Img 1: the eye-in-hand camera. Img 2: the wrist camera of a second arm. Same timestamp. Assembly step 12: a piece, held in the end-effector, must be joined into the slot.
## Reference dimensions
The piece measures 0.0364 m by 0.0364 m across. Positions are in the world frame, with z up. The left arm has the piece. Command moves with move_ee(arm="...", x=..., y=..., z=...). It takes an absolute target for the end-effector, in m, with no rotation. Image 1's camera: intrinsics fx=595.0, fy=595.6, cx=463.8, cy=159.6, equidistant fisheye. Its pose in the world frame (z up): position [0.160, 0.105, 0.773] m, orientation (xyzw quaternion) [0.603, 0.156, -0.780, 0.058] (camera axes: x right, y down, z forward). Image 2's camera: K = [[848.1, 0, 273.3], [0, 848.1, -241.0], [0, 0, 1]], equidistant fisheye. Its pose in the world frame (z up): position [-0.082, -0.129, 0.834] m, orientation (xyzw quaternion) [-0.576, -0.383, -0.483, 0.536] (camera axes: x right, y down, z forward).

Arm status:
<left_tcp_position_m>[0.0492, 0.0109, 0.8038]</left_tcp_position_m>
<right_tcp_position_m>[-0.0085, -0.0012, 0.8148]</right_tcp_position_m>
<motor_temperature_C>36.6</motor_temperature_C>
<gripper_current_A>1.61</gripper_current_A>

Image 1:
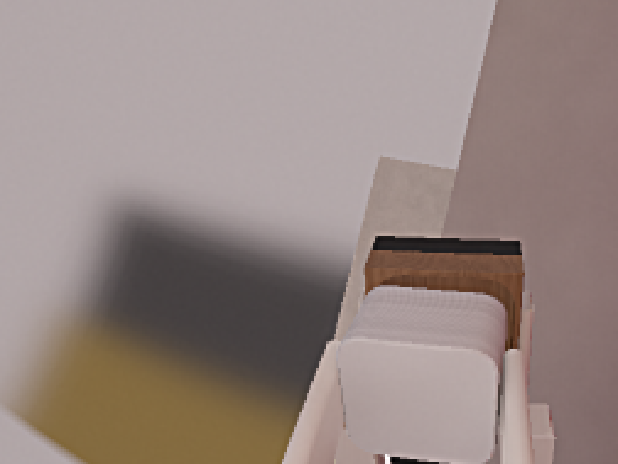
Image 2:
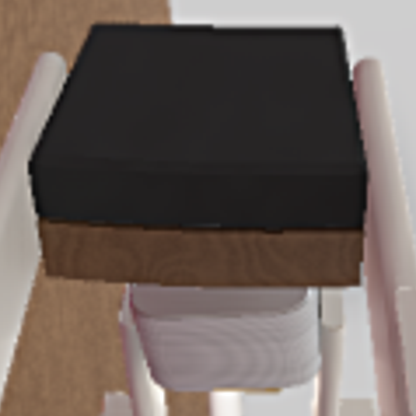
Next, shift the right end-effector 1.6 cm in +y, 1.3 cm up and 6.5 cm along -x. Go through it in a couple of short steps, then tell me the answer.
Now at [-0.0085, -0.0012, 0.8148]
Move by [-0.0650, 0.0160, 0.0130]
x: -0.0085 - 0.0650 = -0.0735
y: -0.0012 + 0.0160 = 0.0148
z: 0.8148 + 0.0130 = 0.8278
So: move_ee(arm="right", x=-0.0735, y=0.0148, z=0.8278)

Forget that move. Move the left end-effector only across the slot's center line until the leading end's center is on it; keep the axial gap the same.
move_ee(arm="left", x=0.0488, y=-0.0059, z=0.8022)
